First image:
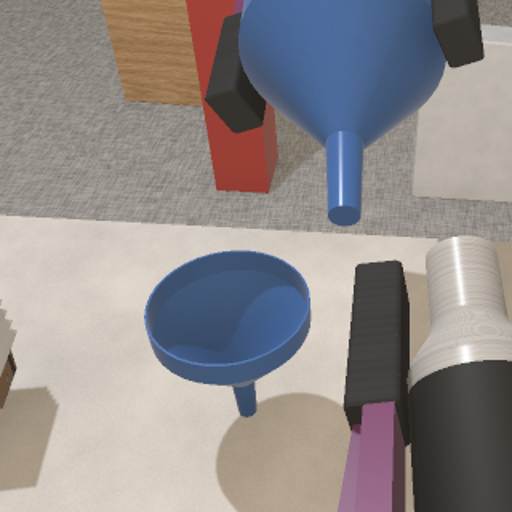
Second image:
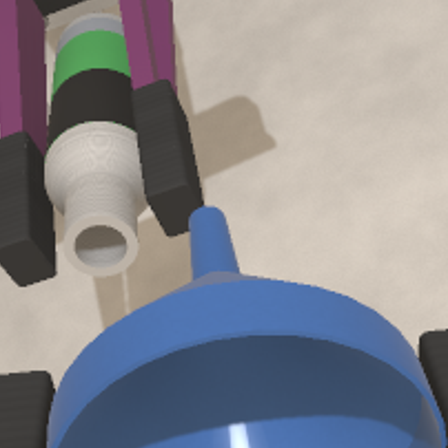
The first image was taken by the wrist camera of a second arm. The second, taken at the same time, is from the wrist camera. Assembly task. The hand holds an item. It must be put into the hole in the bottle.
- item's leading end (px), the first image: (344, 216)
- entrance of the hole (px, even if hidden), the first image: (461, 257)
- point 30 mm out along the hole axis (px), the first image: (449, 158)
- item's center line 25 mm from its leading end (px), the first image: (344, 137)
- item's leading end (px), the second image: (207, 221)
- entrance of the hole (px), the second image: (100, 246)
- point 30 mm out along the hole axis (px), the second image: (100, 338)
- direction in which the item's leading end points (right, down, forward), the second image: [-0.10, -0.62, 0.77]
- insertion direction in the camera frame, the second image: [-0.10, -0.62, 0.77]
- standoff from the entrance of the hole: 12 mm
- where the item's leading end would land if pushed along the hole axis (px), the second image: (202, 190)
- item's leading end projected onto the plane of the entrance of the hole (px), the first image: (344, 258)
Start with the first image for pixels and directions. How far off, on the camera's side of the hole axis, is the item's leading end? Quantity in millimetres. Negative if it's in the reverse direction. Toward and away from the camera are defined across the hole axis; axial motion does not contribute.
2
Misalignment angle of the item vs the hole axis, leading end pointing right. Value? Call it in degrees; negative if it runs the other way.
0
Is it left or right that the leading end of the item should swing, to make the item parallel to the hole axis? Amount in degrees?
0°
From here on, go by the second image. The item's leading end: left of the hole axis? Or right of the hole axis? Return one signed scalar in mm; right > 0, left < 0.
22
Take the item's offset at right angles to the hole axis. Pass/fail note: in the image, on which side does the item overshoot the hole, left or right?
Right
